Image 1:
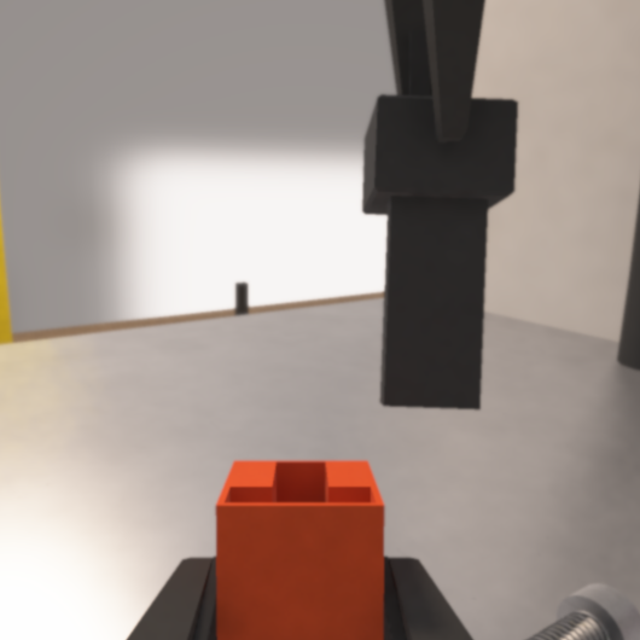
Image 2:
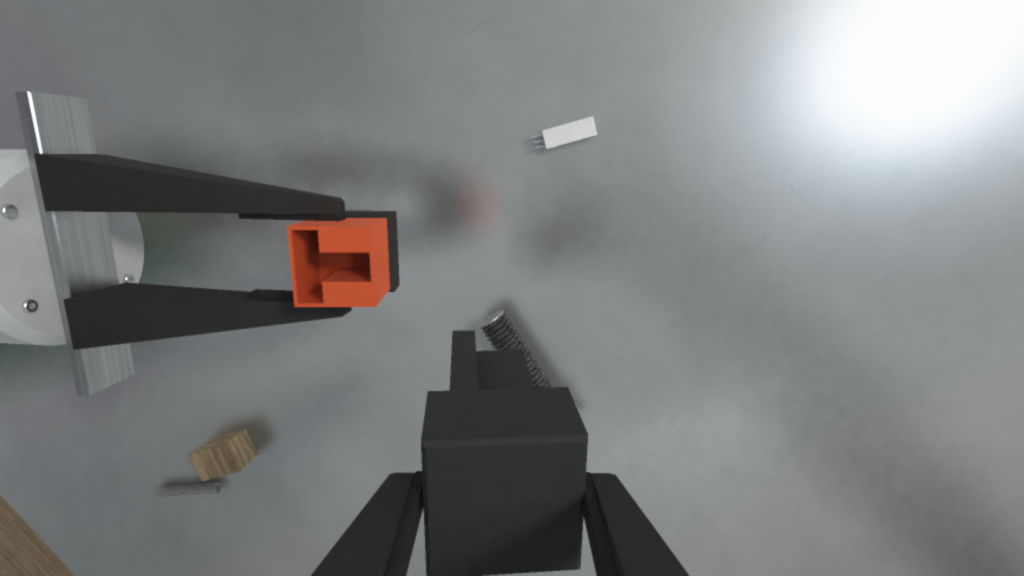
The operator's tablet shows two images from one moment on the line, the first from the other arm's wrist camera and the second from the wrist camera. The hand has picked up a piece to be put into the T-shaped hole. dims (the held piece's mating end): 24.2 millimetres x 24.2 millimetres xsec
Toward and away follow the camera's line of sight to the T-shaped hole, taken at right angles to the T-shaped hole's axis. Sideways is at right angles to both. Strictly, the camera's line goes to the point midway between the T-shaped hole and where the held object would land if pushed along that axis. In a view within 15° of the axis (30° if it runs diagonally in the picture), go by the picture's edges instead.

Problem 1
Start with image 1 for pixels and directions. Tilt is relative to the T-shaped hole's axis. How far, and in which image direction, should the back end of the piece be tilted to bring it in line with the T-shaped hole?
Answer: 2° to the left

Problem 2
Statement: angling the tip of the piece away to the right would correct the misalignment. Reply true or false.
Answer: true

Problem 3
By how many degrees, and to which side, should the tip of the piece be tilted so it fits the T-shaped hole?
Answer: 2° to the right

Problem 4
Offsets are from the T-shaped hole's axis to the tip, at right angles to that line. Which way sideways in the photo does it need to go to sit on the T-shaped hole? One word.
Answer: left

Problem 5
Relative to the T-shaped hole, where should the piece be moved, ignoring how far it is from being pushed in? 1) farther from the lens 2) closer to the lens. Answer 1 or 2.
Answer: 2

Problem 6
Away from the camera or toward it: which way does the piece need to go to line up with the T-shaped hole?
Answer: toward

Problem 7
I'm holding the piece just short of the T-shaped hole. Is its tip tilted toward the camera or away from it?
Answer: Toward the camera.
